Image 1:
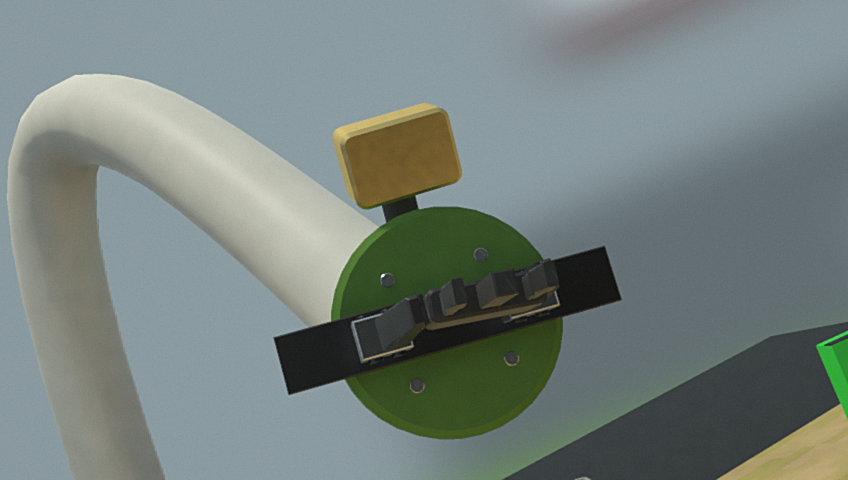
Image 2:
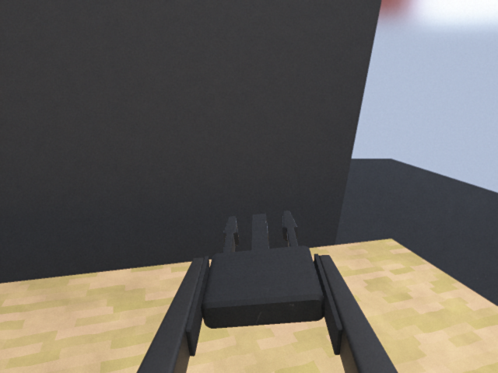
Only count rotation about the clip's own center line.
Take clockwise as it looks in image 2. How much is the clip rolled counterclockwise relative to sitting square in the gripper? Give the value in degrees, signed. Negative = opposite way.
4.6

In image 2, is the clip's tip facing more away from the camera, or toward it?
Away

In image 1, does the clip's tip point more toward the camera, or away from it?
Toward
